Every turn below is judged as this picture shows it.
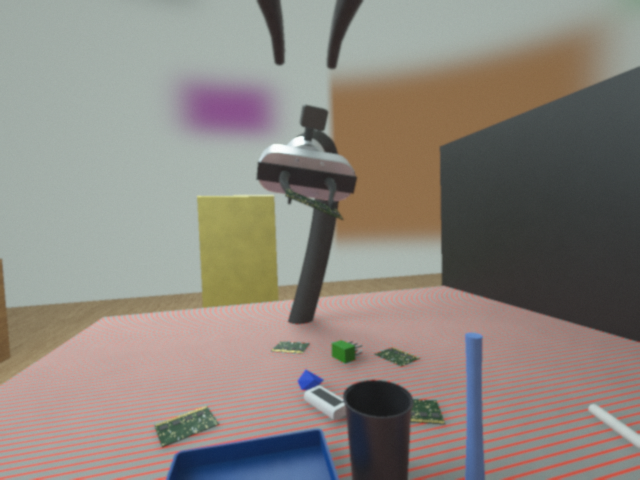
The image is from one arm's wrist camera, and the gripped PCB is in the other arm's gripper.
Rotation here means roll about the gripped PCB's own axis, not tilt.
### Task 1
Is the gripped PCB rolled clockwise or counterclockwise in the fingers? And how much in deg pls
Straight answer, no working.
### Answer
clockwise, 15 degrees
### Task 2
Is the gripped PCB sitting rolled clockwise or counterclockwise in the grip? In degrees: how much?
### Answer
clockwise, 15 degrees
